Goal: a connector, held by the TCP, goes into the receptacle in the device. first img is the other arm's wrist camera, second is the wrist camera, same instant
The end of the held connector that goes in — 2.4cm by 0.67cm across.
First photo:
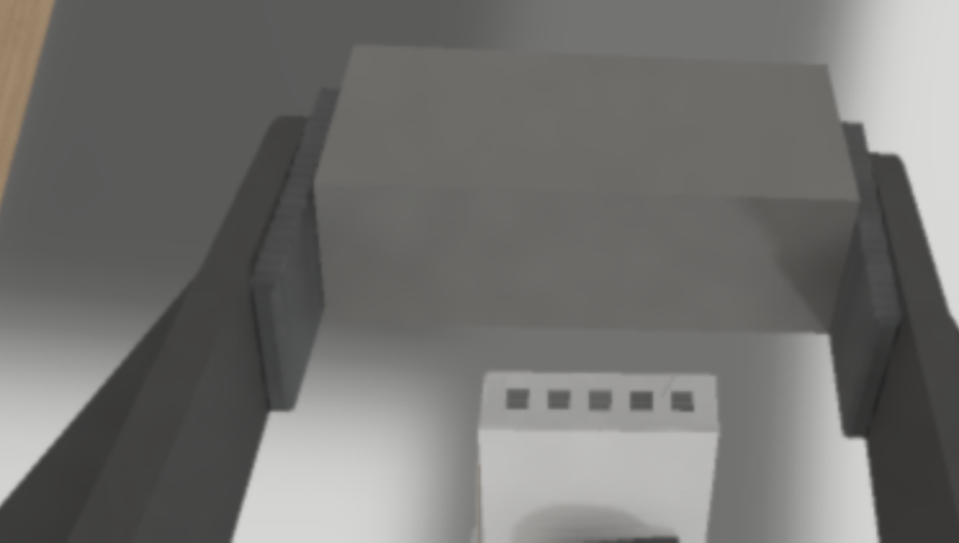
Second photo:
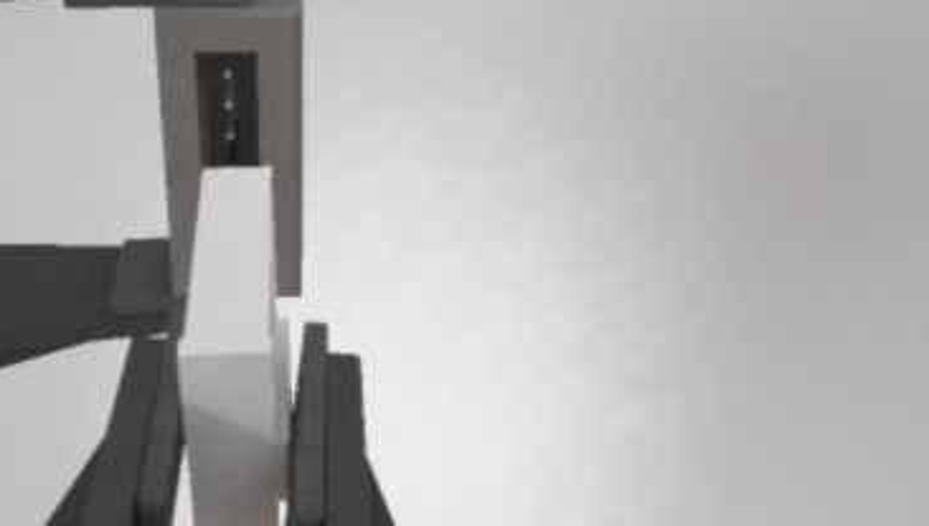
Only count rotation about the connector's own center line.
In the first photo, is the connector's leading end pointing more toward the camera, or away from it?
Toward

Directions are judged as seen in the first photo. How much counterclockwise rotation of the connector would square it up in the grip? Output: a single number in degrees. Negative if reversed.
7

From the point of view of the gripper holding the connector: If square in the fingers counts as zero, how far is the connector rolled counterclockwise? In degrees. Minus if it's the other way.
7

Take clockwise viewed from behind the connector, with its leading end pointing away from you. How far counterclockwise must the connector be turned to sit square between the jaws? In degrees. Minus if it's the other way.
-7

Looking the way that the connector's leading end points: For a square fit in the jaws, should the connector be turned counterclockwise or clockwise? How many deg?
7° clockwise
